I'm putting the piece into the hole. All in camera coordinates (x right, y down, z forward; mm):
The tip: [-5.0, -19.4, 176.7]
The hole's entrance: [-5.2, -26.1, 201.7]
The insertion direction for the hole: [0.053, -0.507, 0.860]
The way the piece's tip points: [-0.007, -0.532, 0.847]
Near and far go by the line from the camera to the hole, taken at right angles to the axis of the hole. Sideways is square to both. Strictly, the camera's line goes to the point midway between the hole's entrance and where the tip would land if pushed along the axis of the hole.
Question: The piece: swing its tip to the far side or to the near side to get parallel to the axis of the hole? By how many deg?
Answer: Far side, 1 degree
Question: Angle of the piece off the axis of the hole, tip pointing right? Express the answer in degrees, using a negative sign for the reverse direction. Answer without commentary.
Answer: -4
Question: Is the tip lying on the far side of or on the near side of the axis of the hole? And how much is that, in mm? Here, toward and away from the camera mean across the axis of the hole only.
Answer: Near side, 7.1 mm
